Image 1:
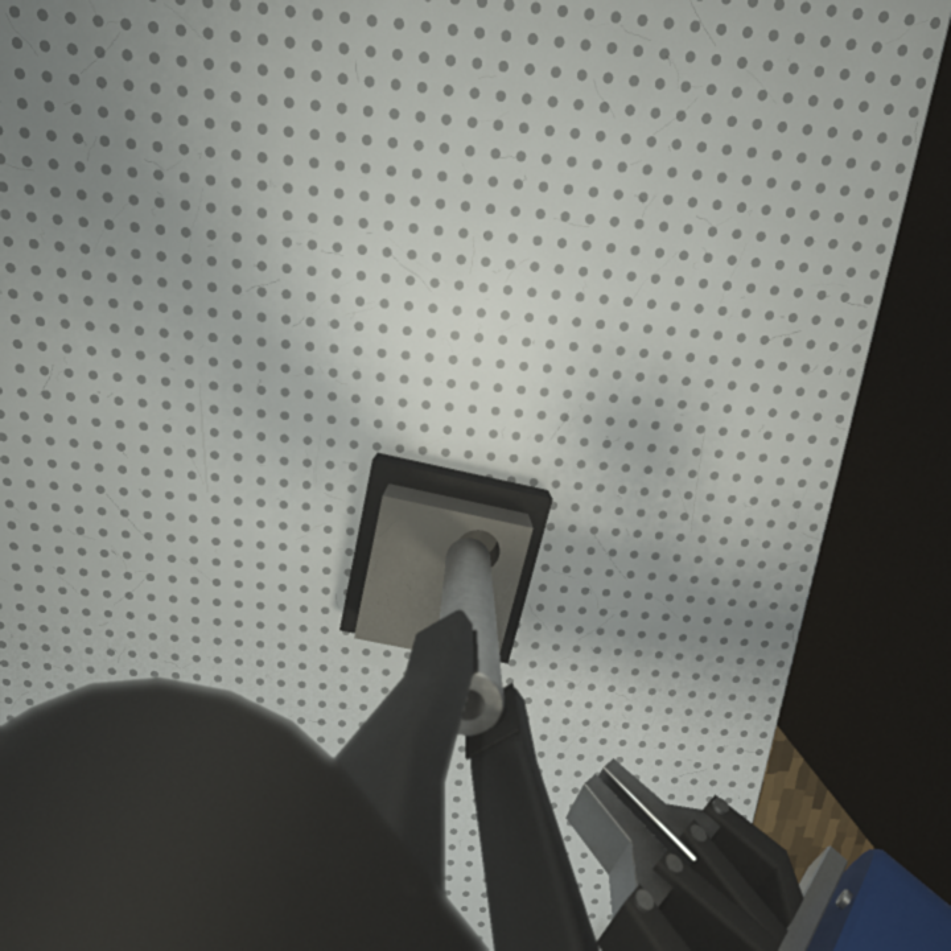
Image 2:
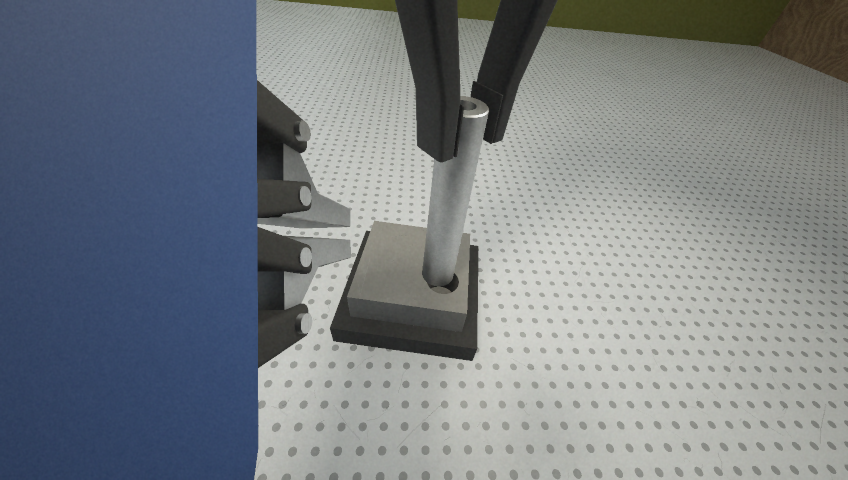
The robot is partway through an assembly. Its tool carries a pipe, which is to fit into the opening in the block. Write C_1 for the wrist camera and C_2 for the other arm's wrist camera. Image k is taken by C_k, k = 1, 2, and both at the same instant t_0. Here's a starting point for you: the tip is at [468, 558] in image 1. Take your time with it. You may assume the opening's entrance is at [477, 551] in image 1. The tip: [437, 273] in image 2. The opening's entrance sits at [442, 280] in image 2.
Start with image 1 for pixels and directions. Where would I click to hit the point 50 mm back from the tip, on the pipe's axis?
[467, 615]

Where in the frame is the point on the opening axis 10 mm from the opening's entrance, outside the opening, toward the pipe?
[477, 560]

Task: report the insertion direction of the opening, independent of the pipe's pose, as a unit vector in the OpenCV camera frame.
[-0.02, -0.24, 0.97]

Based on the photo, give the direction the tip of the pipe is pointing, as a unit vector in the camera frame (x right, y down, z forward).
[-0.01, -0.23, 0.97]

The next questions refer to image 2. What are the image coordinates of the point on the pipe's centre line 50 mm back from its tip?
[448, 206]

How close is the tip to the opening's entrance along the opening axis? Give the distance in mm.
1.6 mm

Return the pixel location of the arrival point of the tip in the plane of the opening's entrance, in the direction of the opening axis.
[437, 275]

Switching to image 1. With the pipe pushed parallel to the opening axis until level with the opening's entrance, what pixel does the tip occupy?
[468, 557]

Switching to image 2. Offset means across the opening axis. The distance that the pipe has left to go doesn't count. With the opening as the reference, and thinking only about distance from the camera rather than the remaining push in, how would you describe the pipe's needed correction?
Closer to the camera

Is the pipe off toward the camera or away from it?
away

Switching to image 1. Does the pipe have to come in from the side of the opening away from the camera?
Yes

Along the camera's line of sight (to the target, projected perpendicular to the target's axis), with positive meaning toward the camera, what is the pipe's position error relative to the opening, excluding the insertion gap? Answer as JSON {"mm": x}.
{"mm": -2.5}

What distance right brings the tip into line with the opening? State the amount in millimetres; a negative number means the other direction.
+4.0

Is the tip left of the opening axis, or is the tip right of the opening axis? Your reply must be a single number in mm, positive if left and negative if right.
+4.0
